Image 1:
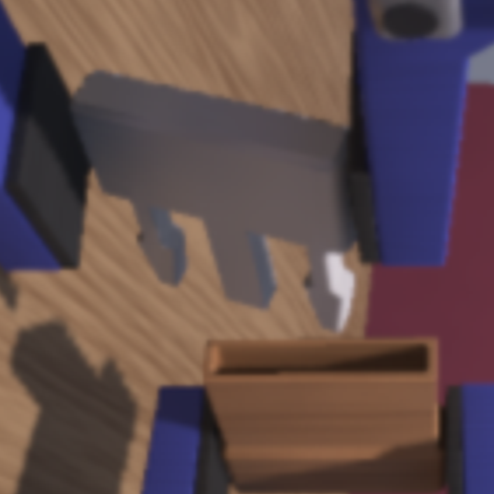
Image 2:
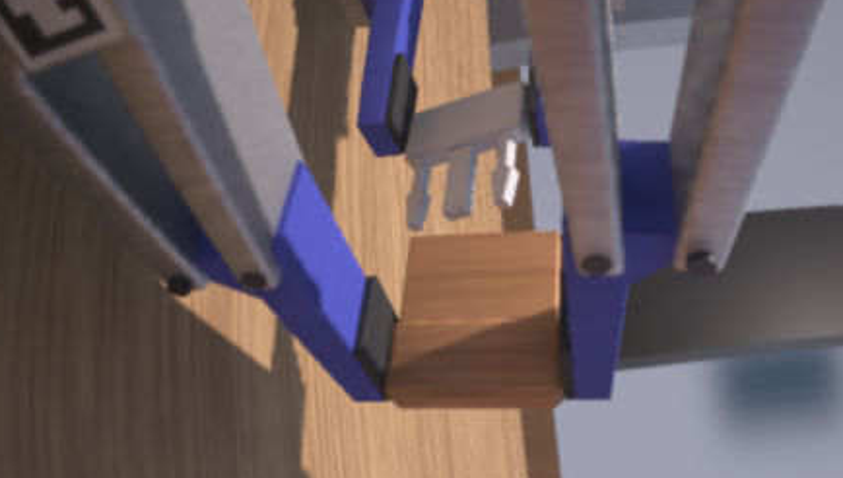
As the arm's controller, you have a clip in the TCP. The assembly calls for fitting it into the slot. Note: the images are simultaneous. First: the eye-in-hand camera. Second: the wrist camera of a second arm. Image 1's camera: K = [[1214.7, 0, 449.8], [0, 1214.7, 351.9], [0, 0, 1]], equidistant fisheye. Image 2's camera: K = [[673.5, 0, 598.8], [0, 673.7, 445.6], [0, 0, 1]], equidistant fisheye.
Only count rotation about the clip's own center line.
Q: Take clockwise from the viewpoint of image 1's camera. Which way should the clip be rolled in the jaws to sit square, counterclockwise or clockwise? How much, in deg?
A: Counterclockwise, 18°
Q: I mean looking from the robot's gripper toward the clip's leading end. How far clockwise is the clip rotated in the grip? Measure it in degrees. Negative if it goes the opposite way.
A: 18
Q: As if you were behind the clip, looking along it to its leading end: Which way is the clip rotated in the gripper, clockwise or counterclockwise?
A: Clockwise
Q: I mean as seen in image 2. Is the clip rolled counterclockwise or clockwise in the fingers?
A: Counterclockwise
